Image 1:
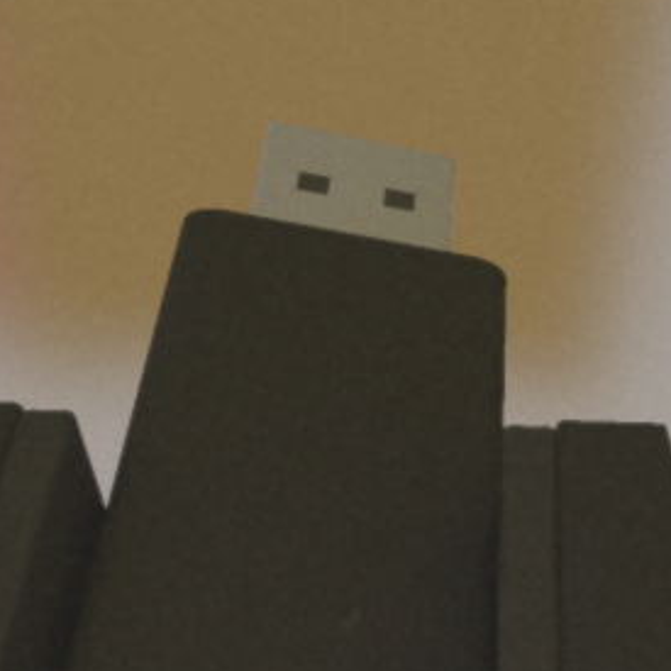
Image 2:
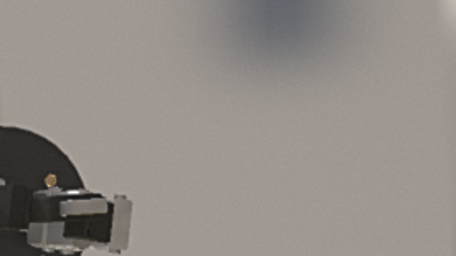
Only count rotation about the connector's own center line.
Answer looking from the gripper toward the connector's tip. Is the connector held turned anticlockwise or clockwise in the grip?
clockwise

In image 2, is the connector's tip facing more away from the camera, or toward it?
toward

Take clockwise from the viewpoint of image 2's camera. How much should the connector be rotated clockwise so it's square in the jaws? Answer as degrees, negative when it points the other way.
11
